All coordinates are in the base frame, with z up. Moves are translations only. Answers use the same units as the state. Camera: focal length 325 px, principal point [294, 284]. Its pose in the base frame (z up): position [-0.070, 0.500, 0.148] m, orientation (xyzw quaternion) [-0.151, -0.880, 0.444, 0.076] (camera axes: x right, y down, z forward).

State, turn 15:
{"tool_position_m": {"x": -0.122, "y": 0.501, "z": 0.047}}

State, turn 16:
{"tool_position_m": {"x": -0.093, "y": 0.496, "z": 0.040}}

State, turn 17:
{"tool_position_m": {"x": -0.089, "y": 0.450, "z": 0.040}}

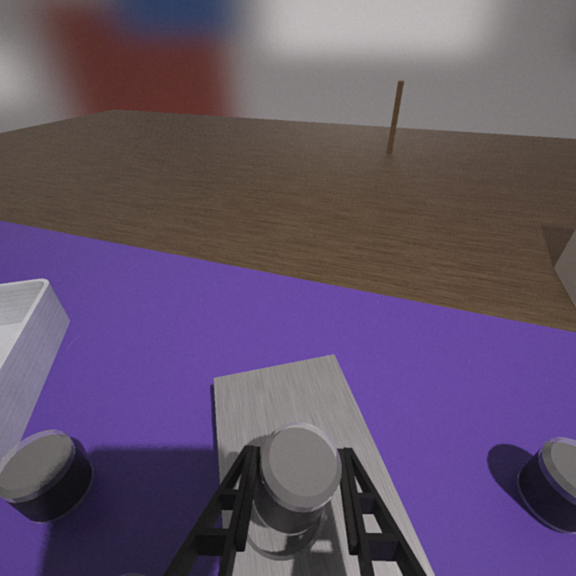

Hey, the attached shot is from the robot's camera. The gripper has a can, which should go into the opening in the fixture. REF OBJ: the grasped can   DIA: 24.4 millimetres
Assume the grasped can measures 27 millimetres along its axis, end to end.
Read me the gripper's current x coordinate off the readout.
-0.089
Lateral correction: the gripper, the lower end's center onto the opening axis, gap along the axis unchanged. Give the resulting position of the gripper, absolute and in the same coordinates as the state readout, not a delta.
{"x": -0.087, "y": 0.449, "z": 0.040}
